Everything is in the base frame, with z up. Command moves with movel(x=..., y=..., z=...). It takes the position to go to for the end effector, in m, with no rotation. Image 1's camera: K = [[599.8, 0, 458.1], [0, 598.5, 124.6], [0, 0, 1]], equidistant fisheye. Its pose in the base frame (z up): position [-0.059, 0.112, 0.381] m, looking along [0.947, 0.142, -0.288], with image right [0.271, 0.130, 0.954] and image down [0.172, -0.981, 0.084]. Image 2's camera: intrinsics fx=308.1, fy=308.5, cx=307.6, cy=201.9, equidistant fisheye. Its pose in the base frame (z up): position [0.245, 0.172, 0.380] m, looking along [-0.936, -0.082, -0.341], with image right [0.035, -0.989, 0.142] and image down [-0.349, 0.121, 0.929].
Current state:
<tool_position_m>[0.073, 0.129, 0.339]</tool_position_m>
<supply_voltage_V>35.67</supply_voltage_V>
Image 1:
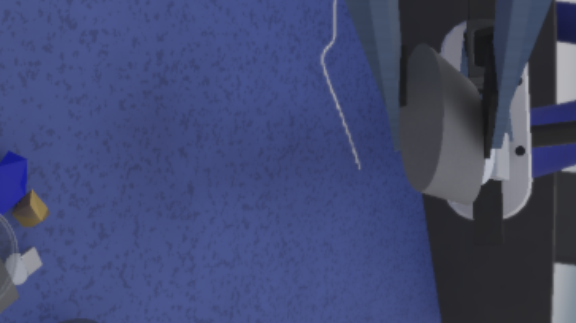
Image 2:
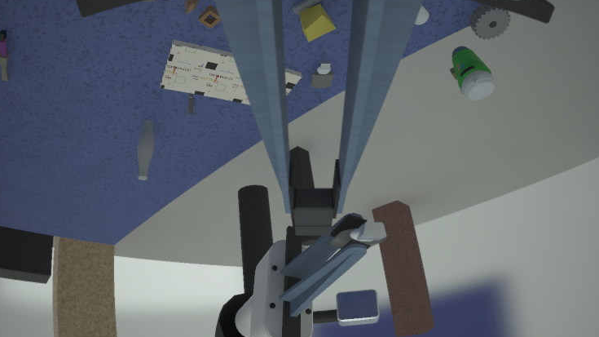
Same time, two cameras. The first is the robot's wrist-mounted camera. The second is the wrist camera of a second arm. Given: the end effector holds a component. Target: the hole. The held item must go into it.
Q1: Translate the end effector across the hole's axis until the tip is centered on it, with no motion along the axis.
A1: movel(x=0.072, y=0.160, z=0.333)
